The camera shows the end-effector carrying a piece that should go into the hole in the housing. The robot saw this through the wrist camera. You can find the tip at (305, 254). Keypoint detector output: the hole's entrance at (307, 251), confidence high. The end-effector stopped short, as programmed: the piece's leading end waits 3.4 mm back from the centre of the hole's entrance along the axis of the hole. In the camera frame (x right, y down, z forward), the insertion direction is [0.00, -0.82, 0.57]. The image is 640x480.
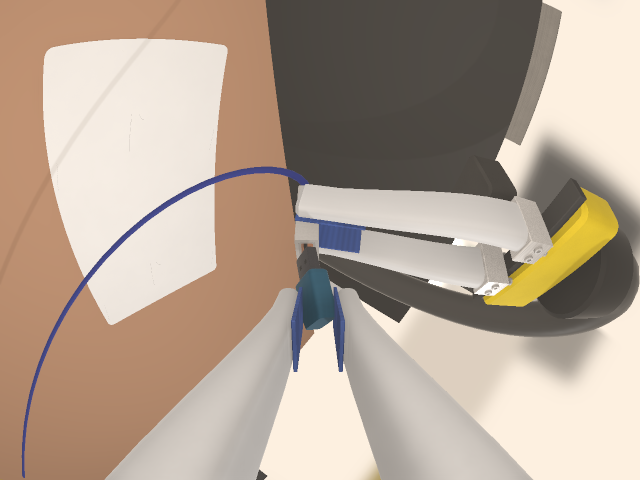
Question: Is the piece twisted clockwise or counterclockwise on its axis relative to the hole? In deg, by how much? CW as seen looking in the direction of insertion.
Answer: 26° clockwise
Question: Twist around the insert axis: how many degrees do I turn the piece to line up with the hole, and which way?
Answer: 26°, counterclockwise
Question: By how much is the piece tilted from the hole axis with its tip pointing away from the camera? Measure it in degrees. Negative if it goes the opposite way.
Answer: 1
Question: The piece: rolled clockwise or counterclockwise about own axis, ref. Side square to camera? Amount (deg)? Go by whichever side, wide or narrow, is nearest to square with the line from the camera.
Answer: 29° clockwise
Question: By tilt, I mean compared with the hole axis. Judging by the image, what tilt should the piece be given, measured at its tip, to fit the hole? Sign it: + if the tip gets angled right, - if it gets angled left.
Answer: 11°
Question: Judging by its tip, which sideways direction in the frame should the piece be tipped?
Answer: Right
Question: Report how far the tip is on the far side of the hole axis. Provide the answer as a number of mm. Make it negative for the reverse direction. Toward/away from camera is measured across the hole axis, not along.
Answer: -3.2
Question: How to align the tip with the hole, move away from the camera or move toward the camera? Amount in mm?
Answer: 3.2 mm away
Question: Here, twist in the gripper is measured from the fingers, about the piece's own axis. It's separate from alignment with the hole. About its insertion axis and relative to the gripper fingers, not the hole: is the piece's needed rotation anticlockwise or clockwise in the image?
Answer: anticlockwise
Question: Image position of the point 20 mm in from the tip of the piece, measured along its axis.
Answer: (314, 296)
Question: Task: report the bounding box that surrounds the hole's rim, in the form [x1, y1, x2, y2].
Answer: [300, 243, 313, 258]
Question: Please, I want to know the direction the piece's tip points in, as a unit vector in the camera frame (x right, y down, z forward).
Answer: [-0.20, -0.81, 0.56]
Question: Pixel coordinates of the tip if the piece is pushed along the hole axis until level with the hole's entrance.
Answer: (305, 247)
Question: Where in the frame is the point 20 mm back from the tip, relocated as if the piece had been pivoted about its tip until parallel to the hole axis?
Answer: (304, 296)
